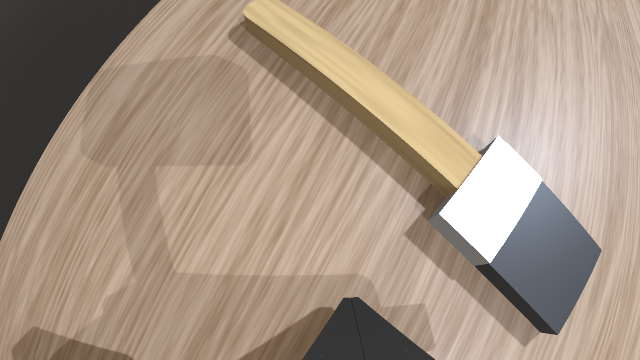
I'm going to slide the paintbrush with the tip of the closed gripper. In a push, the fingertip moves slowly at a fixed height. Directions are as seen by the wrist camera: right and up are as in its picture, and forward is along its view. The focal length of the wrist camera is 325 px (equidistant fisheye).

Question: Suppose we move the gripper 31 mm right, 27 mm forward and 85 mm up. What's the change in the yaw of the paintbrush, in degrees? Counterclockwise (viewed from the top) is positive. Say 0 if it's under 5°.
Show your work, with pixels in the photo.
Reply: The push goes from [350, 302] to [417, 72].
In the photo, it goes mostly up.
The center of mass is at [452, 165].
The push's line passes left of the center of mass.
Pushing up, left of the center of mass, turns it clockwise.
Answer: -20
